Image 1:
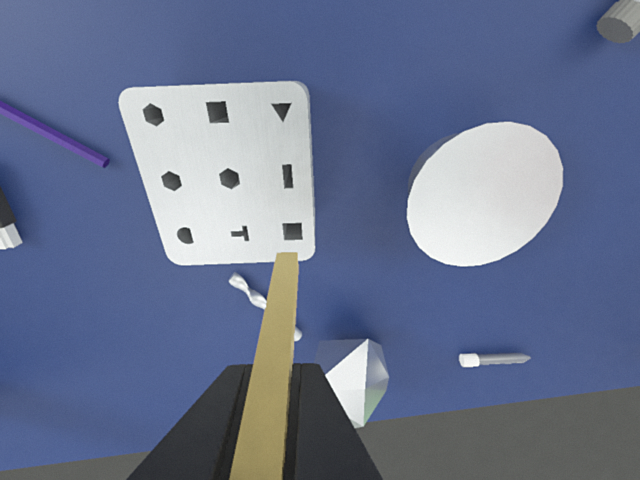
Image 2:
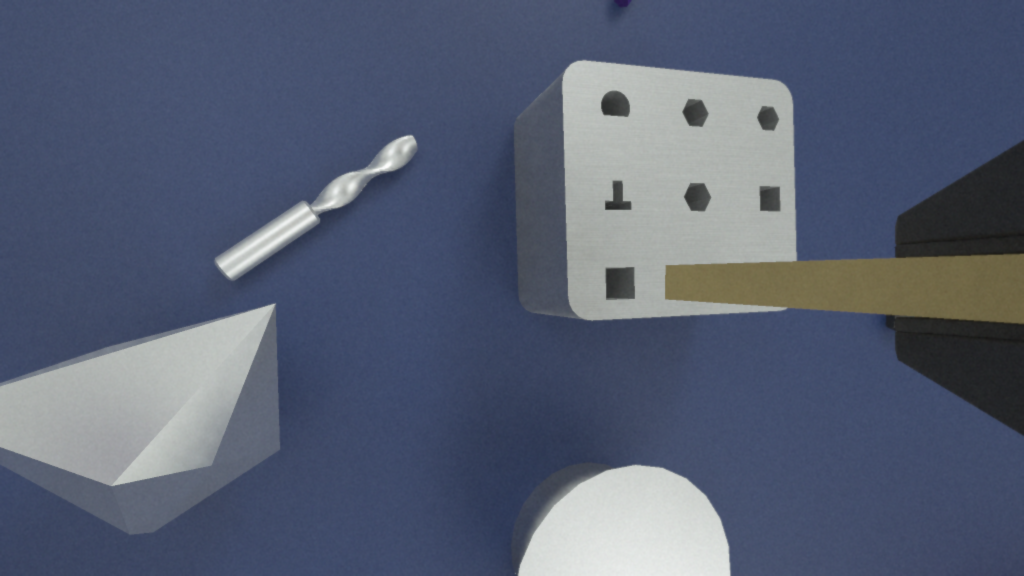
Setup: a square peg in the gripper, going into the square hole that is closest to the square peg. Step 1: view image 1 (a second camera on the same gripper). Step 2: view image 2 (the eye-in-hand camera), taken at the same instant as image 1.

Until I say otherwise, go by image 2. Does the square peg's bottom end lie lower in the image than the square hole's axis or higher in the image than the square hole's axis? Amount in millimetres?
0.0 mm
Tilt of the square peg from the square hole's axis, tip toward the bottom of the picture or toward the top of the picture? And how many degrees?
up, 1 deg
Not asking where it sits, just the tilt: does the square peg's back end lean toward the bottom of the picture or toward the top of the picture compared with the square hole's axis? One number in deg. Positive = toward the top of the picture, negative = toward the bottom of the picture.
-1
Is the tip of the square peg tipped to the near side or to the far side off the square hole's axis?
near side
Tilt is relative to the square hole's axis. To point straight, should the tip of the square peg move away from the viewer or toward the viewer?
away
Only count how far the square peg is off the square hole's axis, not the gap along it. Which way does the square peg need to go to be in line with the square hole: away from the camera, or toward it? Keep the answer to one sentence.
It needs to go toward the camera.
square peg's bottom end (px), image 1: (287, 261)
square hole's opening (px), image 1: (292, 231)
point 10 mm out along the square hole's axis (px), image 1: (291, 241)
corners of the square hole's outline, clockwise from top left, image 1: (282, 223), (301, 222), (303, 239), (283, 240)
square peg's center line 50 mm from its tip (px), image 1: (276, 352)
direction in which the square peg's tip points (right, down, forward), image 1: [-0.03, -0.42, 0.90]
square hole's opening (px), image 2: (620, 283)
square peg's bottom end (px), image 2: (679, 282)
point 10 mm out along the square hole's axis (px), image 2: (637, 283)
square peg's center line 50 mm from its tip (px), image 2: (866, 285)
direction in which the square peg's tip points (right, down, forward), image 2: [-0.34, -0.02, 0.94]
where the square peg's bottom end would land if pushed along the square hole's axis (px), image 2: (622, 283)
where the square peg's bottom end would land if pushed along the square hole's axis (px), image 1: (292, 230)
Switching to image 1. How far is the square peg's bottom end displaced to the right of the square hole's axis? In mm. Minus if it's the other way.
-0.2
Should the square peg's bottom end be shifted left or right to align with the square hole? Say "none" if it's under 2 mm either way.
none
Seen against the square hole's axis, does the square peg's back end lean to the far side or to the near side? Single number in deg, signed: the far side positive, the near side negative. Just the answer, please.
-3
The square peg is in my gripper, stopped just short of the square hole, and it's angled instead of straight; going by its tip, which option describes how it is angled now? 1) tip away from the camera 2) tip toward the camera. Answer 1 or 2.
1
